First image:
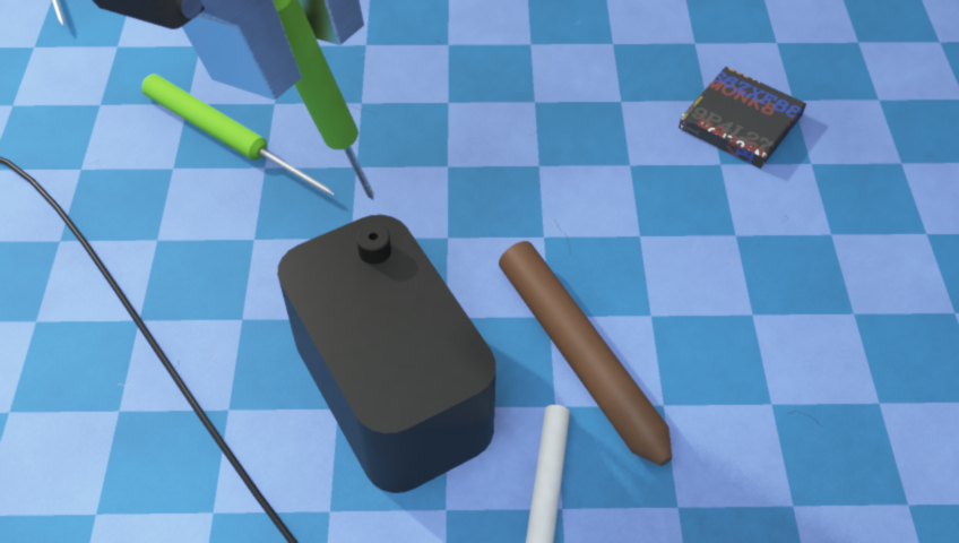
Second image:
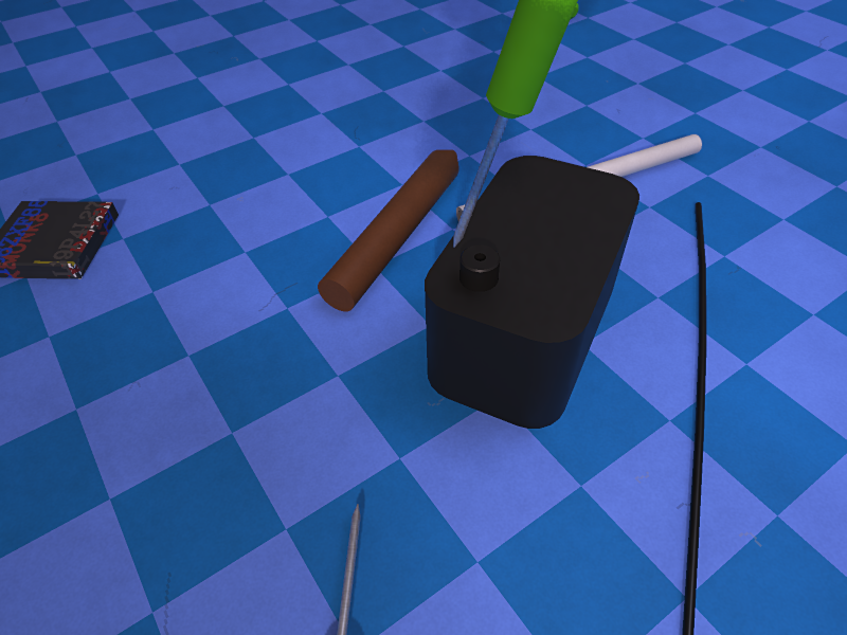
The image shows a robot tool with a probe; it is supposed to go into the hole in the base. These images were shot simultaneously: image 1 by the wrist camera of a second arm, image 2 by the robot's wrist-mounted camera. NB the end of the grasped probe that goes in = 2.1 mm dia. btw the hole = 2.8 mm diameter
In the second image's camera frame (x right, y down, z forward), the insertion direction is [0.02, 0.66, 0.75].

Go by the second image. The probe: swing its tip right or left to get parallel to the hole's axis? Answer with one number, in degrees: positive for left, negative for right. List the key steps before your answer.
Tip at [454, 246]
50 mm back along its center line: [538, 24]
If it were straight, that would be at [458, 16]
The difference has a component of 81.2 px right
At about 6.1 px/mm, that's 81.2 / 6.1 = 13.3 mm
Its top leans asin(13.3 / 50) = 15° that way, so its tip points left
Answer: -15

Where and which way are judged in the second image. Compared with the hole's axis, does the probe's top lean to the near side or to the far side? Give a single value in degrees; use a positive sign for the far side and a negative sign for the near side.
+2

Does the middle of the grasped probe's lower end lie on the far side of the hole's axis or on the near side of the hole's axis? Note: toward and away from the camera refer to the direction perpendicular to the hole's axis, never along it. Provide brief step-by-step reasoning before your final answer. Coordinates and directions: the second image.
The second image: tip at [454, 246], hole at [480, 257]
The first image: tip at [372, 199], hole at [373, 236]
Let g be the gap along the axis, d the offset away from the second image's camera, and s the offset to the right in the second image
s ≈ -6.0 mm
In the second image it looks 2.0 mm out along the axis: 0.74 g + 0.68 d + 0.02 s = 2.0
In the first image it looks 10.4 mm out along the axis: 0.63 g - 0.57 d - 0.53 s = 10.4
Solving: g = 7.2 mm, d = -4.7 mm
Answer: near side
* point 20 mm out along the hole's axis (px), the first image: [367, 189]
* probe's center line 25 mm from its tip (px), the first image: [351, 155]
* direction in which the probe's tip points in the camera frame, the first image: [0.13, 0.39, 0.91]
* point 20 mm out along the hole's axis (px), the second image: [484, 187]
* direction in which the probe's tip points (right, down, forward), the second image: [-0.25, 0.65, 0.72]
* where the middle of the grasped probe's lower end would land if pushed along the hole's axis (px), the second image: [453, 269]
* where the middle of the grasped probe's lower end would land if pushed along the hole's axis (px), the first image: [374, 215]

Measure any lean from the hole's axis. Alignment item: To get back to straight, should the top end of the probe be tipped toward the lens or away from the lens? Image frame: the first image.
The top end should be tipped 12° away from the lens.
